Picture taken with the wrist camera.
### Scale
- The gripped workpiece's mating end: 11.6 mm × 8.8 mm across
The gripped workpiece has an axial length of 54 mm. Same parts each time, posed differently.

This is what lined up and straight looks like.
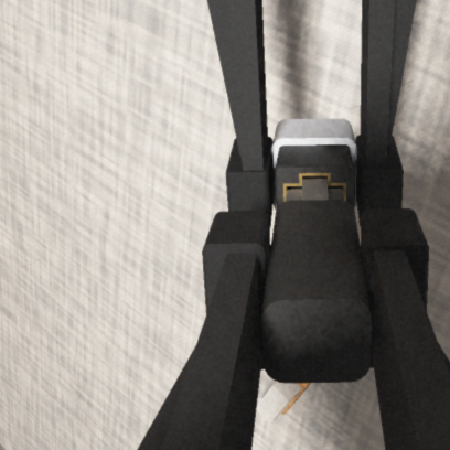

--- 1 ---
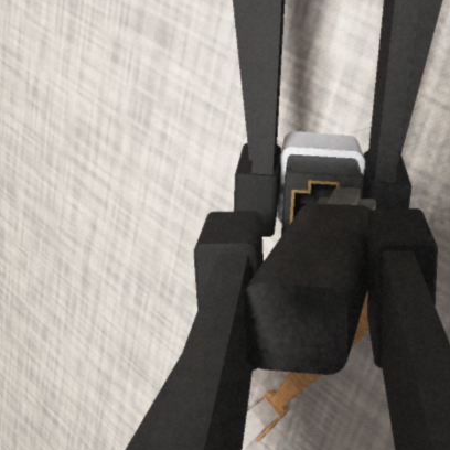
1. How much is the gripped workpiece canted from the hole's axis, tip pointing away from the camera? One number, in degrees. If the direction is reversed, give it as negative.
+2
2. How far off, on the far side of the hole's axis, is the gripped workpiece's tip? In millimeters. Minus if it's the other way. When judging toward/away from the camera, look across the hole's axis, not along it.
+1
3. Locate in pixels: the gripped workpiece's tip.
(348, 213)

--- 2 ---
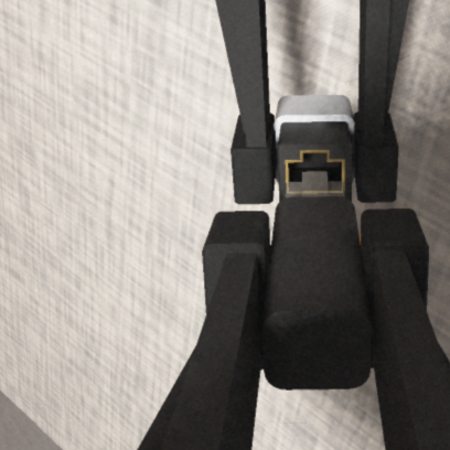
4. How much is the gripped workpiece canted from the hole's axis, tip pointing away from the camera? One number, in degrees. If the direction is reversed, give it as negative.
0
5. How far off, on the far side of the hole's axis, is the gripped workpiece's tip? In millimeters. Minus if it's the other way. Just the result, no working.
0
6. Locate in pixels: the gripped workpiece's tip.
(315, 196)

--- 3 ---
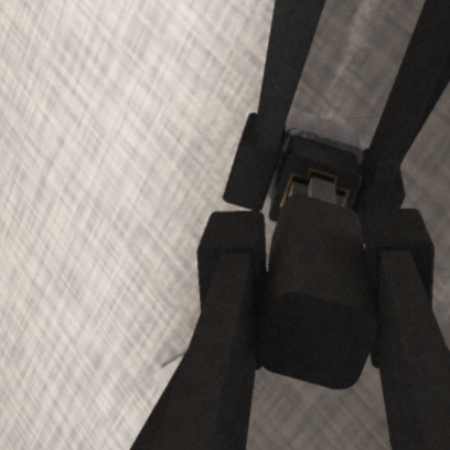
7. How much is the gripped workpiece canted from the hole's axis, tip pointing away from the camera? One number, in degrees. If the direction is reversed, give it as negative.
0
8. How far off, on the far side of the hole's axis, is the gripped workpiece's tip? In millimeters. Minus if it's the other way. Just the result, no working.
0
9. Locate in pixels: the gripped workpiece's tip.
(315, 203)

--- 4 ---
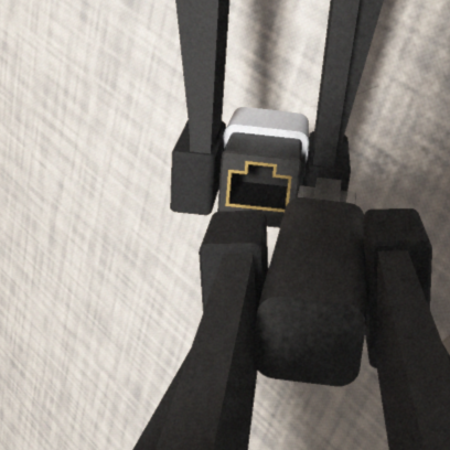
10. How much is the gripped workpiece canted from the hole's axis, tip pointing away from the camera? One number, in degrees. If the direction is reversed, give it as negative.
-1
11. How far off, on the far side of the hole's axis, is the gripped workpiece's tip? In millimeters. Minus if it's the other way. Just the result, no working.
+1
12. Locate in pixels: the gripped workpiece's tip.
(326, 203)

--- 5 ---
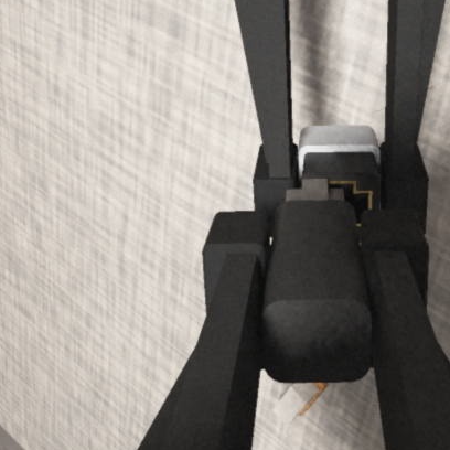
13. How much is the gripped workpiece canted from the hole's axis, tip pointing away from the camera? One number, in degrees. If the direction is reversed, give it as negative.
0
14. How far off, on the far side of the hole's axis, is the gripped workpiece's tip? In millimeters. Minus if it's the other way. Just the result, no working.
-2
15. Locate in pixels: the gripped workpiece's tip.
(315, 203)
